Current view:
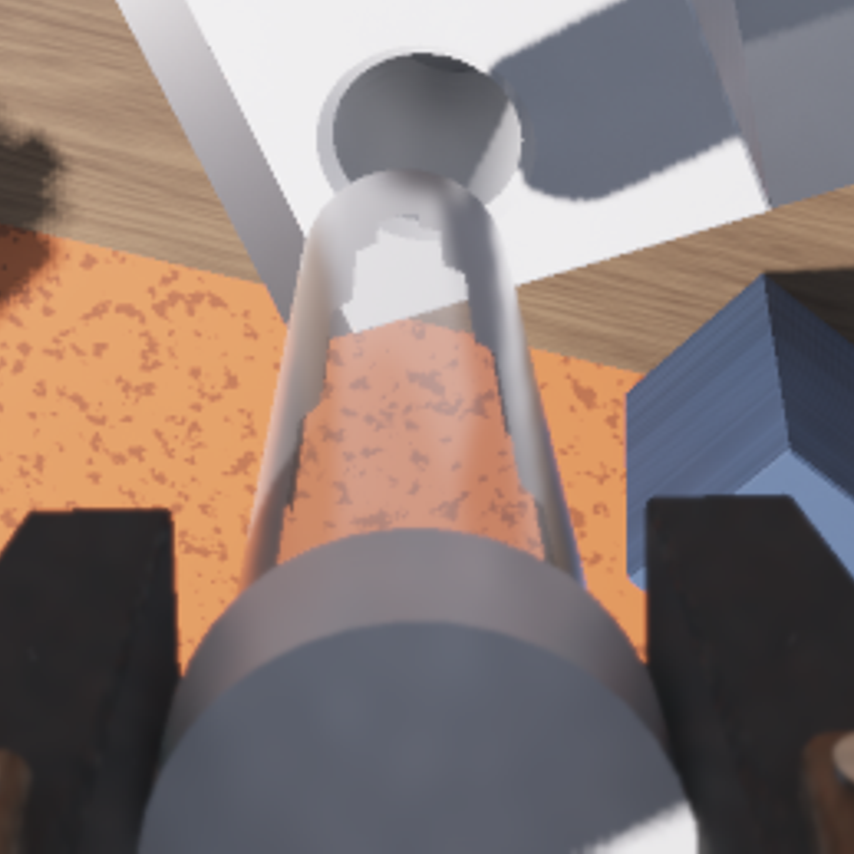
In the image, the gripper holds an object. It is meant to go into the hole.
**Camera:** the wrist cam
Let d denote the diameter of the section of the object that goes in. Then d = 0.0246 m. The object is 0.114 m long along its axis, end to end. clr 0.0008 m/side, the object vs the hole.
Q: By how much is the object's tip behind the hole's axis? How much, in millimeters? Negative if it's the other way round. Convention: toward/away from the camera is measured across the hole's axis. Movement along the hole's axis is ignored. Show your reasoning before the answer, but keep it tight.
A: Tip at (404, 267), hole at (425, 145)
Gap along the axis ≈ 30.4 mm
Pushed straight in, it lands at (428, 148)
Its miss has a component of 1.5 px away from the viewer
Scale that way ≈ 6.46 px/mm
Offset = 1.5 / 6.46 = 0.2 mm
=> 0.2
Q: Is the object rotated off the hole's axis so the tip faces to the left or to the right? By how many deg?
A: Left, 4°
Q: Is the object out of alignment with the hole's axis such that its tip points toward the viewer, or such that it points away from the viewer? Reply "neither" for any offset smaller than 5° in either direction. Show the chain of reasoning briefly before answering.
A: If it were straight, the object would be seen about 33° from end-on
It's seen about 16° from end-on
Its tail end leans 33 - 16 = 17° toward the viewer, so its tip points away from the viewer
=> Away
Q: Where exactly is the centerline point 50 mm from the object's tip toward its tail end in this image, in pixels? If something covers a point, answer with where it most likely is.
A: (407, 423)
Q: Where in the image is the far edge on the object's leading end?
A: (387, 354)
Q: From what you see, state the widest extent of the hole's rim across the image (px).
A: 191 px
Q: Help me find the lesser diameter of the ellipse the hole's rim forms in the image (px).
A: 167 px
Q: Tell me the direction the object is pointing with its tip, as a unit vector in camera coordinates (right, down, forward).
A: [0.00, -0.16, 0.99]
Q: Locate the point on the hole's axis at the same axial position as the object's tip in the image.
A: (400, 264)
